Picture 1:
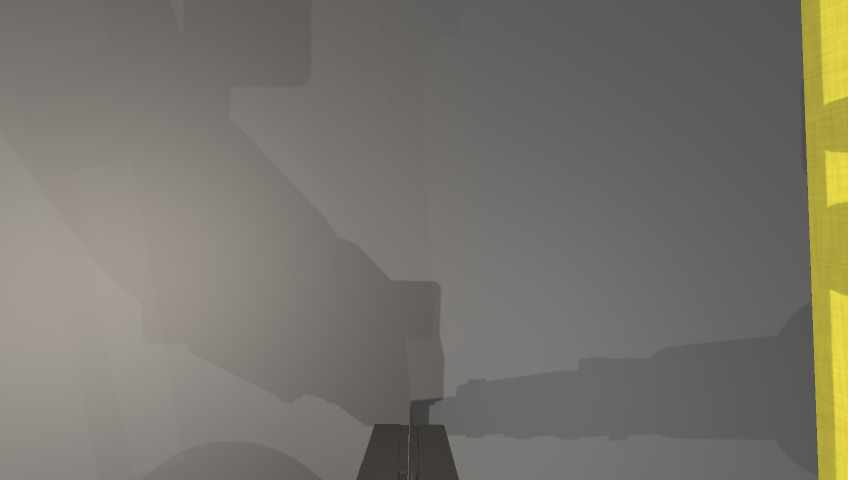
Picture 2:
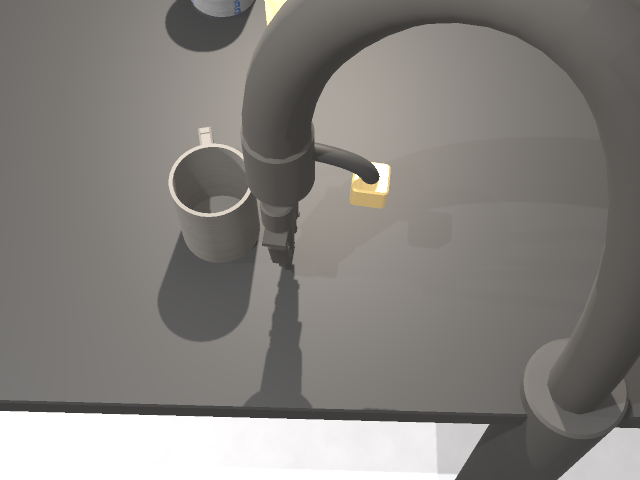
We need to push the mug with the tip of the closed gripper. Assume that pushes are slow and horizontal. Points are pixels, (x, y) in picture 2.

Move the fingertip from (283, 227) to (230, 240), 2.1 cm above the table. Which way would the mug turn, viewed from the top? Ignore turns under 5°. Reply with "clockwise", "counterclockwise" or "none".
clockwise
